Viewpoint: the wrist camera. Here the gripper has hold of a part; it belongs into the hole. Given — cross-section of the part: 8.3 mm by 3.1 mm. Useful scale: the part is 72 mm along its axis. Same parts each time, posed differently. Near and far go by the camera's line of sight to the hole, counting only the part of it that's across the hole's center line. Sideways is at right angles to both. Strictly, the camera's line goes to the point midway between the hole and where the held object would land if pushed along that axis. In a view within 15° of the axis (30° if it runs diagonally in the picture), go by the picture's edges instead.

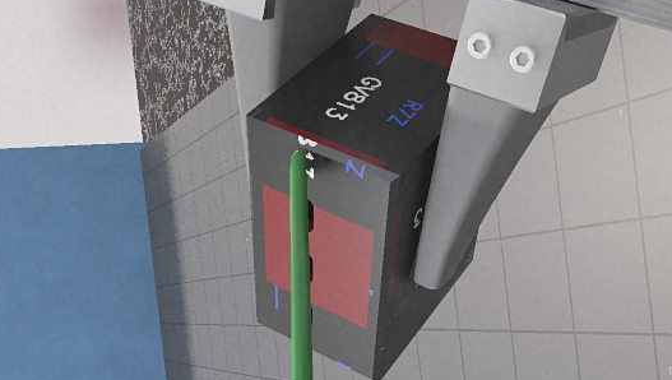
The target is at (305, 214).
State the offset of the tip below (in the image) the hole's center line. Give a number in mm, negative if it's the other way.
-8
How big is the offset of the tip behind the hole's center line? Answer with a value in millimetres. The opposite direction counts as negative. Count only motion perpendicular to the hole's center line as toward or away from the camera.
-11
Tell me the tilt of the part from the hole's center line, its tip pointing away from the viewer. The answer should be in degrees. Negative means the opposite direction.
+19
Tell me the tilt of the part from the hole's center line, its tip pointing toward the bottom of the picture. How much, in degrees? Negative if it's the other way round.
-30

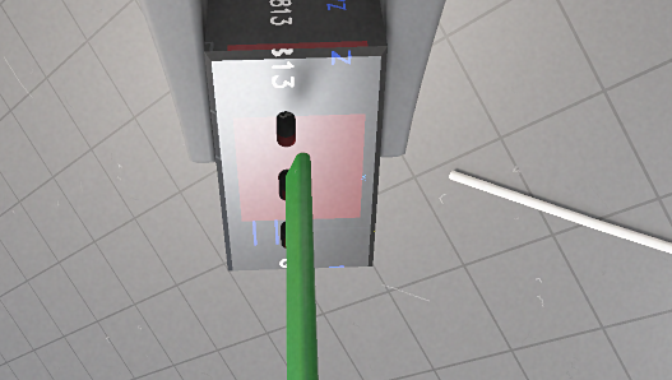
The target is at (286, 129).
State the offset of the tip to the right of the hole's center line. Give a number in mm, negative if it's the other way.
+2
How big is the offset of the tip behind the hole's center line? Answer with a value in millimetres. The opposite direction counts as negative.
-1
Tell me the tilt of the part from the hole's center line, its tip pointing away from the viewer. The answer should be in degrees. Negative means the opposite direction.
0
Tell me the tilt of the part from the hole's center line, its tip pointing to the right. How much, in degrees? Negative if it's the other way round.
+1

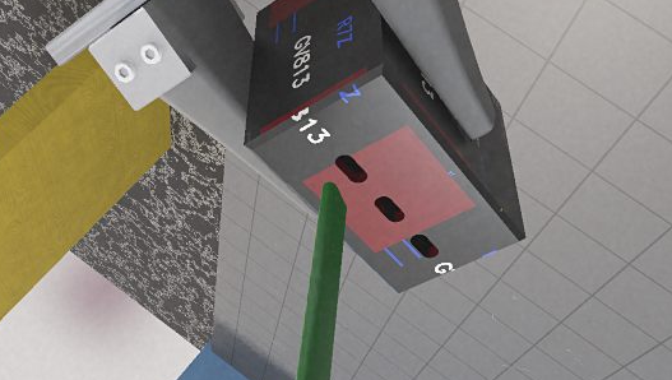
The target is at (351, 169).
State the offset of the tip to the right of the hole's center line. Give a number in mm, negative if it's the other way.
-4
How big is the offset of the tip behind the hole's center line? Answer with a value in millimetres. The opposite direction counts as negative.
-5
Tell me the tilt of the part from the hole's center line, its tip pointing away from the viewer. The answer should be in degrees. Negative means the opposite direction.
+9
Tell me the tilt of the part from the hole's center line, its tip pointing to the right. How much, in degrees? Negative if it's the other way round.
+4

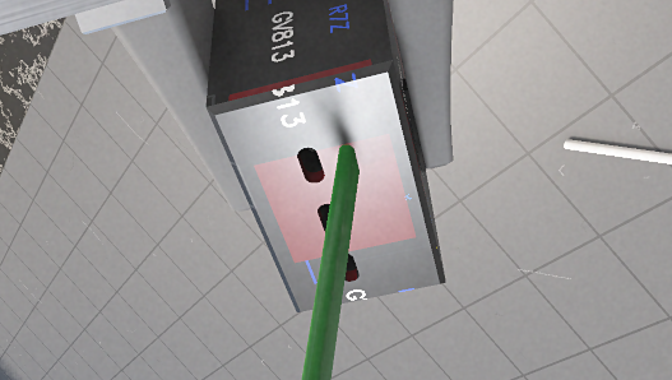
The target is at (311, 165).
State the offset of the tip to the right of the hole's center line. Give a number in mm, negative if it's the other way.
+8
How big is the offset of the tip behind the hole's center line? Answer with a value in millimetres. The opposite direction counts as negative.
-2
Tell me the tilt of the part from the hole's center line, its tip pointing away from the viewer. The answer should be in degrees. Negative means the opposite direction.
-2
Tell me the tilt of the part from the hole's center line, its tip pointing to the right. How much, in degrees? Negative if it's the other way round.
+9

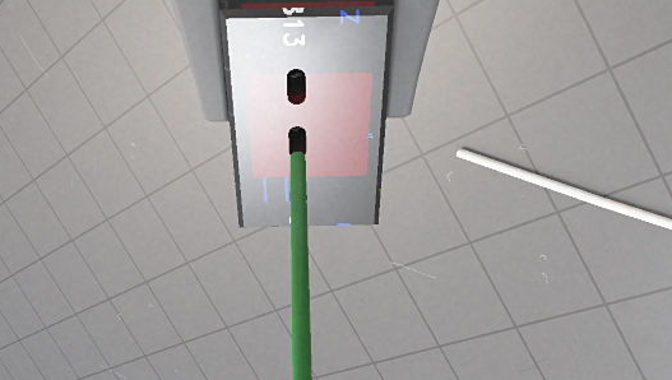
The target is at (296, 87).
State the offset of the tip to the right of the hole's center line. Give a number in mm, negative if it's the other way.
0
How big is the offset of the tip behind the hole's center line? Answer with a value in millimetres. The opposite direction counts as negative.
0
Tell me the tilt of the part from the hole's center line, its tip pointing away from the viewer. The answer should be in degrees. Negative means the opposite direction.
0
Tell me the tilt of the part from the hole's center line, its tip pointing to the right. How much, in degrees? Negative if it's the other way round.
0

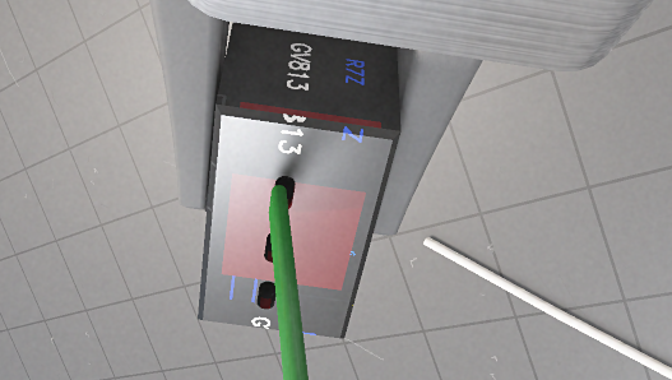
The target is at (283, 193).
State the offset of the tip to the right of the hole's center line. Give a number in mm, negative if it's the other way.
-1
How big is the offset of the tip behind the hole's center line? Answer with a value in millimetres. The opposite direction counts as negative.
+1
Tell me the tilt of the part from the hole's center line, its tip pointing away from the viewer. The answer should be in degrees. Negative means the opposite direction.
+6
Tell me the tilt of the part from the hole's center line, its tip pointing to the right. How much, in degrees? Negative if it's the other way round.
-7

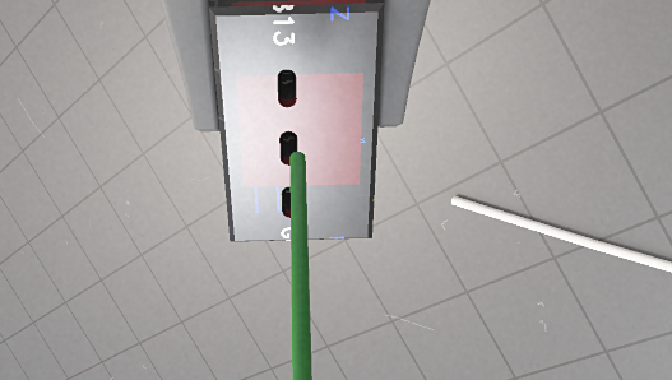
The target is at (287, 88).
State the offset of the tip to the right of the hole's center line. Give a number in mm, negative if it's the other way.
+2
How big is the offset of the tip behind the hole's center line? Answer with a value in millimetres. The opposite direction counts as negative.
+3
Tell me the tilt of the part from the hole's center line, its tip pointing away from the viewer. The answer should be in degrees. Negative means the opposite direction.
-6
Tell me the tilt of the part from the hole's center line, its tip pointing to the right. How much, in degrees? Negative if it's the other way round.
0

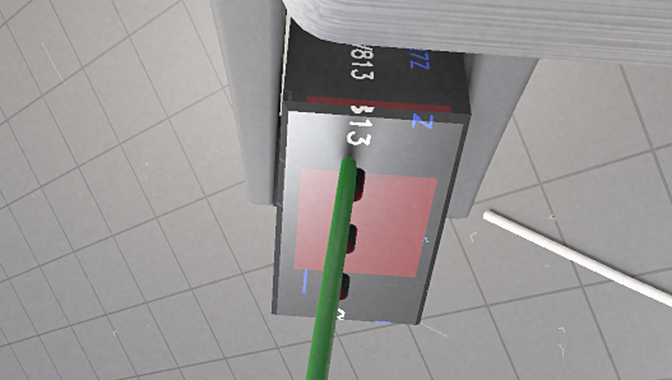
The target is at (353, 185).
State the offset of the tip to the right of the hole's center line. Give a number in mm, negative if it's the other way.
-1
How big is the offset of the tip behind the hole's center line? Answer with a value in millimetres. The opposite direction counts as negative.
-4
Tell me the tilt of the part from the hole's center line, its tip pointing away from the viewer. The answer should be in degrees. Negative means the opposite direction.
+1
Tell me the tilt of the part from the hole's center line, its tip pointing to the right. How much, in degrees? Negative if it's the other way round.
+5
